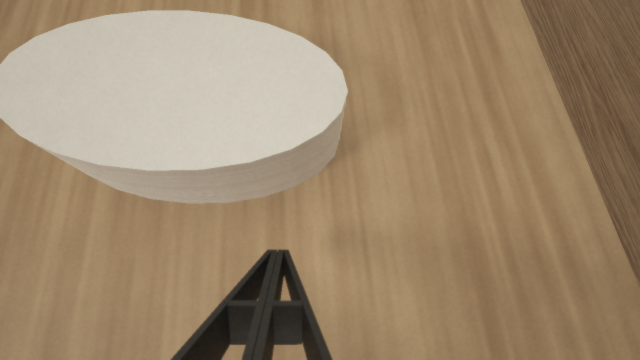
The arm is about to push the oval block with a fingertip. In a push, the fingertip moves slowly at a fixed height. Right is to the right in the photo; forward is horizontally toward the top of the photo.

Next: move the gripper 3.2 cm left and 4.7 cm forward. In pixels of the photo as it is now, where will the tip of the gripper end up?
[193, 123]

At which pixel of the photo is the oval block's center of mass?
[189, 110]

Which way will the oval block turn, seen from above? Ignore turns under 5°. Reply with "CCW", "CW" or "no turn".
no turn

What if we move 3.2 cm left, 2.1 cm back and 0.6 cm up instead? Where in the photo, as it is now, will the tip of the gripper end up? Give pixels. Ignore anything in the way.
[149, 341]

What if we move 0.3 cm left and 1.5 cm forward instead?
[272, 213]

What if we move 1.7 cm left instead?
[220, 261]

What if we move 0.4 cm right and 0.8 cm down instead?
[292, 264]

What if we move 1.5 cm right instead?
[327, 261]

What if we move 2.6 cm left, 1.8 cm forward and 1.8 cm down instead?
[215, 216]
